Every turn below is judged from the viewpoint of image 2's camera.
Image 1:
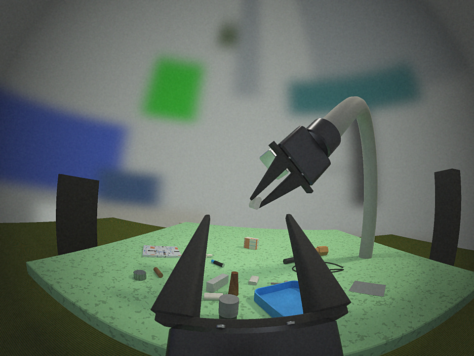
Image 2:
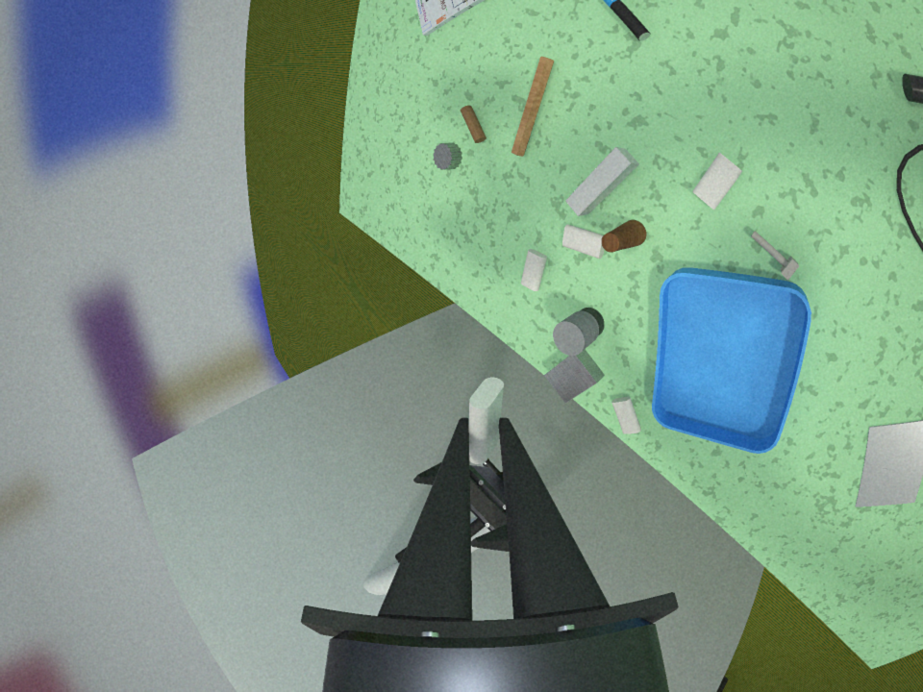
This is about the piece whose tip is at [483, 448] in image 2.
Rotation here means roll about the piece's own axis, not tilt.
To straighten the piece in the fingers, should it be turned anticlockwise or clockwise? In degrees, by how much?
anticlockwise, 29°
